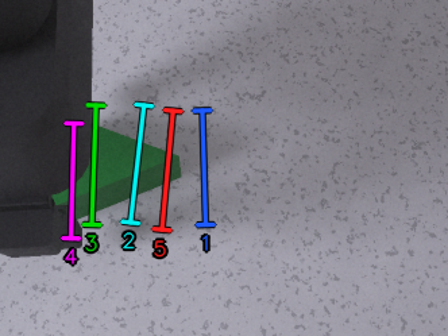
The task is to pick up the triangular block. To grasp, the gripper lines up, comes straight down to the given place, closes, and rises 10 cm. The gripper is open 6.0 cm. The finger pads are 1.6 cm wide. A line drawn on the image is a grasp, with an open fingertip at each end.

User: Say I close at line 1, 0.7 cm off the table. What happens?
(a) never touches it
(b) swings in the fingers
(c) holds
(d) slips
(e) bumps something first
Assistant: a
